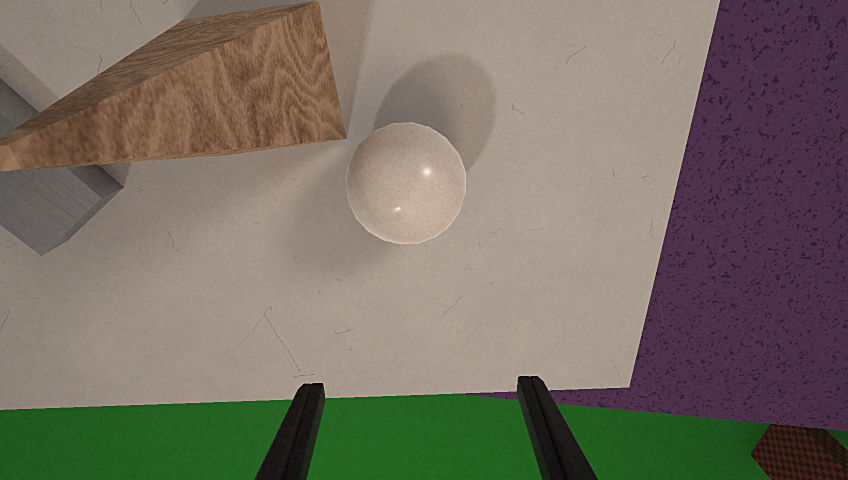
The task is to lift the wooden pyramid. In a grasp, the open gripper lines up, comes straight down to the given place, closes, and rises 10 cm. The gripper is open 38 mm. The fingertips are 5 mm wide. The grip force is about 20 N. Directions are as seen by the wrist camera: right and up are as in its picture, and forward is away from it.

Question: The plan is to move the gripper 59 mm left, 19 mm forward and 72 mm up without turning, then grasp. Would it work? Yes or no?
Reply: Yes

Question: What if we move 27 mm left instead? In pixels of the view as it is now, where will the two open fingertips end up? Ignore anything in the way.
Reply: (189, 390) and (381, 383)

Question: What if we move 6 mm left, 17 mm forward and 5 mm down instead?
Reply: (313, 388) and (474, 382)

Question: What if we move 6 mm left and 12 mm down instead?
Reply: (294, 450) and (486, 444)

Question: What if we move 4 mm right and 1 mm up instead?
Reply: (346, 384) and (538, 378)
